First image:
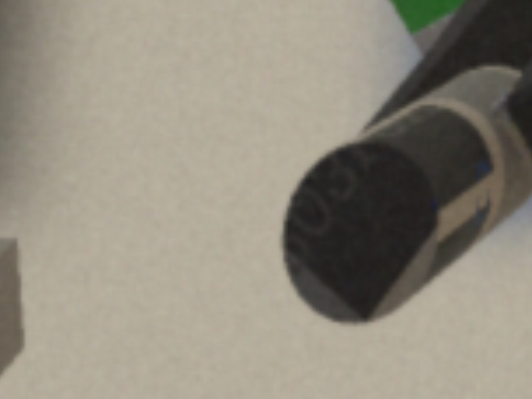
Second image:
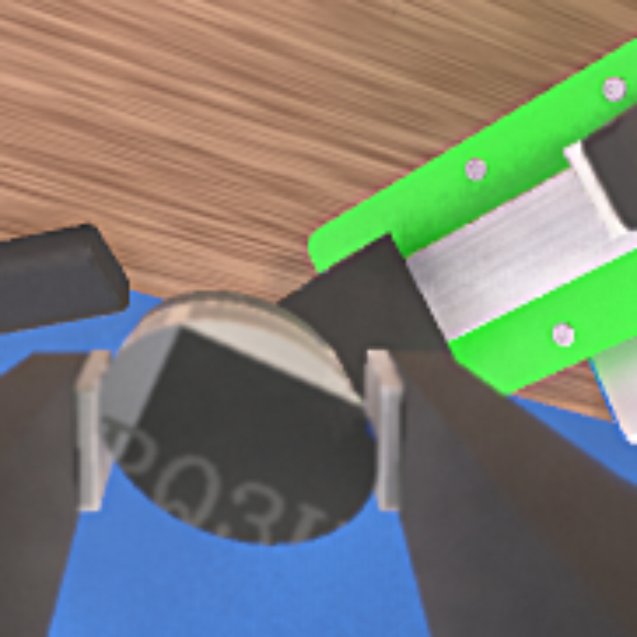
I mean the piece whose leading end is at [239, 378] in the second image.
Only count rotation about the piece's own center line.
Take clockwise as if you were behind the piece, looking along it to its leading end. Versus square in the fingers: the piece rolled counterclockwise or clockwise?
clockwise
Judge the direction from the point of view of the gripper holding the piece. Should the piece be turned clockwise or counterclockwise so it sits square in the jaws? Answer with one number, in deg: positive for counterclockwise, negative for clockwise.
24.5
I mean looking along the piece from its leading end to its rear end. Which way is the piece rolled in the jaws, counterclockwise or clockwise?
counterclockwise
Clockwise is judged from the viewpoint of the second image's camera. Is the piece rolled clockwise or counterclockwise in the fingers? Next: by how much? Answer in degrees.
clockwise, 24.5°
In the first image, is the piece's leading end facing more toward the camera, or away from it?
toward
